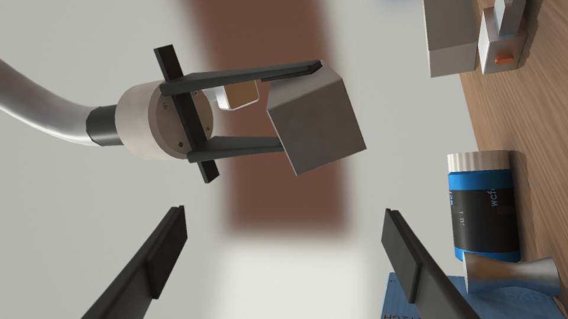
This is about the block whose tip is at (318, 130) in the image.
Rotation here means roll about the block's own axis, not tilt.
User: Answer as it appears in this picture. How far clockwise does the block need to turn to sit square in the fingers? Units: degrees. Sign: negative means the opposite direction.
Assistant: 9
